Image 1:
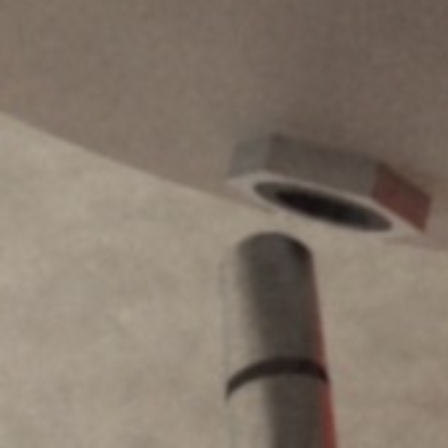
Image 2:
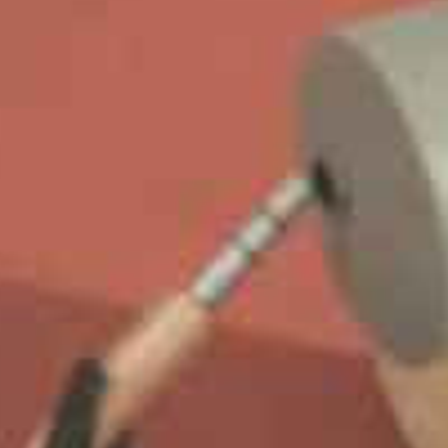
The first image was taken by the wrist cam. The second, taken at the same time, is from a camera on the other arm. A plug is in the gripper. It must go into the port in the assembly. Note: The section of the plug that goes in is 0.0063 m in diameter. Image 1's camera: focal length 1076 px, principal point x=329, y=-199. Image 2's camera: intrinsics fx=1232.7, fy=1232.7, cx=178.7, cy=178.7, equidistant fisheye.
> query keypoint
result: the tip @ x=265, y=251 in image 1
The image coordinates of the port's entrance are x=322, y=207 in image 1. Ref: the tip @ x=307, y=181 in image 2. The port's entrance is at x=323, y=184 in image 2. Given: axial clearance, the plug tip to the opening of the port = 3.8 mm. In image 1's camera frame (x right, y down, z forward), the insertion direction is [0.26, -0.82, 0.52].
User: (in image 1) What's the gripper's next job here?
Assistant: Swing the plug's rear end 19° left and 26° to the far side, pivoting on its tip. Move the plug 3.0 mm right. Then slide it straight in.
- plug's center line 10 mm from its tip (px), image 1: x=279, y=402
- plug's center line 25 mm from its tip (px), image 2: x=214, y=284
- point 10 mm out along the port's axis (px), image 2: x=273, y=198
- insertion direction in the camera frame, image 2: [0.94, -0.26, 0.22]
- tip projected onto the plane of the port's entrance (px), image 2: x=326, y=176
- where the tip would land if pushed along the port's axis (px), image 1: x=281, y=194
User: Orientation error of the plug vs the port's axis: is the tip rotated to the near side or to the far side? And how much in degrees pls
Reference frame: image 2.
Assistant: 6° to the near side
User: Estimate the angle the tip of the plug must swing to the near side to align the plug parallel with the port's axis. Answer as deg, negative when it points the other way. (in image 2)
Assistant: -6
